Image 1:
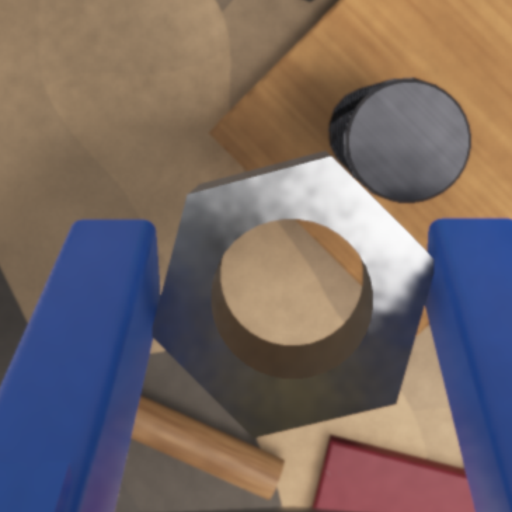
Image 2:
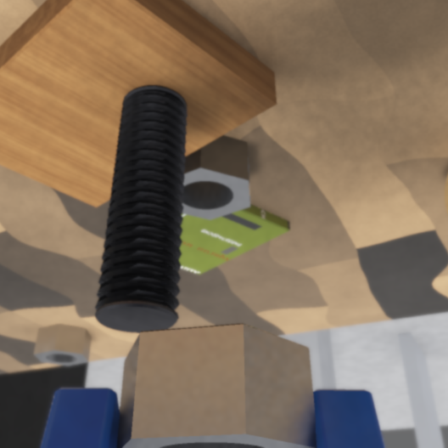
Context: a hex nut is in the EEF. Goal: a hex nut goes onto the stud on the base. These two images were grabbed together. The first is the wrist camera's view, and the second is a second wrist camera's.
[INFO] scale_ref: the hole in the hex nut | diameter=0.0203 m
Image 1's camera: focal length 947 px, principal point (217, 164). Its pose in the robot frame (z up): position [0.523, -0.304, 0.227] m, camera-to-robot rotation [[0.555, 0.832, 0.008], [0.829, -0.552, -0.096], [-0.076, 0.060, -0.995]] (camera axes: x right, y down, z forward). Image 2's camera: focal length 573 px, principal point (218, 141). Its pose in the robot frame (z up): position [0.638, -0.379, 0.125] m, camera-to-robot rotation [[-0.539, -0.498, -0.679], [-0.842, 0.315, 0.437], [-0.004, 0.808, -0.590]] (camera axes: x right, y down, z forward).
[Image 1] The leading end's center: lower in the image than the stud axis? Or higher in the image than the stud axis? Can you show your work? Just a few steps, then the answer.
Leading end at (291, 275), stud at (408, 141)
Gap along the axis ≈ 12.6 mm
Pushed straight on, it lands at (291, 261)
Its miss has a component of 120.3 px toward the bottom of the picture
Scale that way ≈ 6.43 px/mm
Offset = 120.3 / 6.43 = 18.7 mm
Final answer: lower
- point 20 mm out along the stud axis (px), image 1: (427, 147)
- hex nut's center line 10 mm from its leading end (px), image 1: (291, 288)
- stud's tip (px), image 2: (136, 320)
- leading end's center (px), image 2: (213, 353)
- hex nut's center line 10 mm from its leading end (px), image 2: (213, 408)
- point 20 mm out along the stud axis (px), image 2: (128, 414)
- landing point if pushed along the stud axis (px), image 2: (214, 290)
